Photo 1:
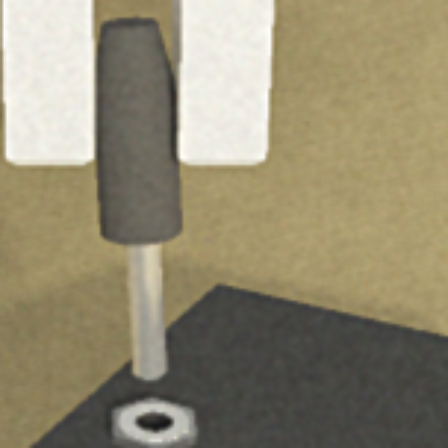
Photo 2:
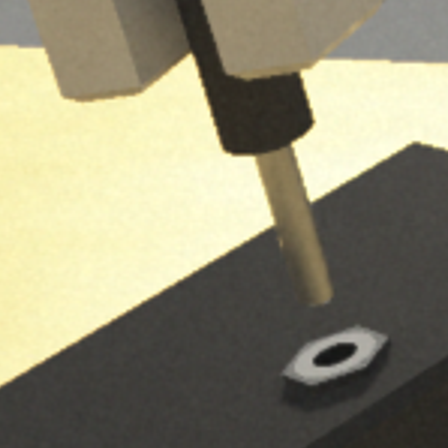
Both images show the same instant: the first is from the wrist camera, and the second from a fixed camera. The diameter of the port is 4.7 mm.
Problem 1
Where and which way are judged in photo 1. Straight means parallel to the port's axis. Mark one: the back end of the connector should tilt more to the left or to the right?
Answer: right
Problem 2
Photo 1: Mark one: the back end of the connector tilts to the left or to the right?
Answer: left
